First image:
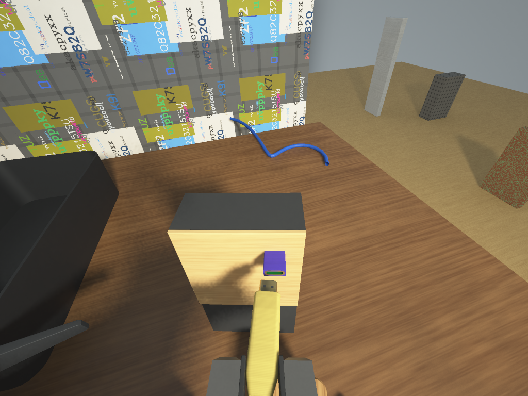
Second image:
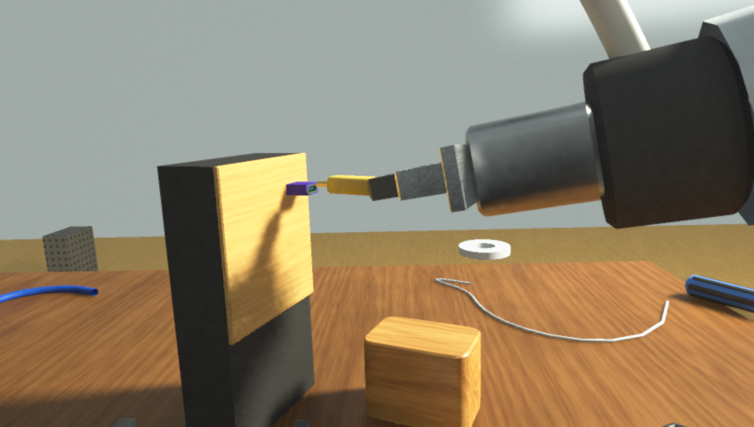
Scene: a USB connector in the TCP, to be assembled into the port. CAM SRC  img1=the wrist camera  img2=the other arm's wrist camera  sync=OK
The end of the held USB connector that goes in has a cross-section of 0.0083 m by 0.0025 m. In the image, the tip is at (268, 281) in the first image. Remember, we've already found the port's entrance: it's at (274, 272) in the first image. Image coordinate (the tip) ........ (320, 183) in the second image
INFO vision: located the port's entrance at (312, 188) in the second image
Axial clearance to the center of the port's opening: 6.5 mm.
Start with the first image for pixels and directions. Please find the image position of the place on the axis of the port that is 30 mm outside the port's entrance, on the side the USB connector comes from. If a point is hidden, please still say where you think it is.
(274, 337)

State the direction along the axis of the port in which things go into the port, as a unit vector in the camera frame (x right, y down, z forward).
[0.04, -0.65, 0.76]

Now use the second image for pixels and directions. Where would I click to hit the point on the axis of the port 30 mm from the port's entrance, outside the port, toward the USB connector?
(366, 190)

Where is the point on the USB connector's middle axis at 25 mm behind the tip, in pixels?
(365, 185)

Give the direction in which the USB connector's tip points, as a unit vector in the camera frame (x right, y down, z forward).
[-0.91, -0.07, 0.42]

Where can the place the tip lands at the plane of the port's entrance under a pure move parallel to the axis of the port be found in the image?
(308, 183)

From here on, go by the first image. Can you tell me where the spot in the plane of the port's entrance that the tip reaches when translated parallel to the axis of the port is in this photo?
(268, 269)

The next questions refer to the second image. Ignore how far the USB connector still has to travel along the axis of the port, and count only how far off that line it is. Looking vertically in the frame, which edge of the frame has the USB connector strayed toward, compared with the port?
The top edge

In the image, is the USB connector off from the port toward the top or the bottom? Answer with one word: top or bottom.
top

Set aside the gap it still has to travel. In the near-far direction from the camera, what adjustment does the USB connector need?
Move it farther from the camera.

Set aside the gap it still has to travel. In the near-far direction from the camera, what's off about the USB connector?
It's too near the camera.

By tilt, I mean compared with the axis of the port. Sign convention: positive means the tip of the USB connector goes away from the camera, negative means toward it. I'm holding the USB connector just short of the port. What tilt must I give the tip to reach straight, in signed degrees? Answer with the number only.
-2

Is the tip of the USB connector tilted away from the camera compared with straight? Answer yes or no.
yes

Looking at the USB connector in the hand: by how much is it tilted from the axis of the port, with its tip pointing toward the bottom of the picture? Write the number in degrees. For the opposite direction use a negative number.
-1
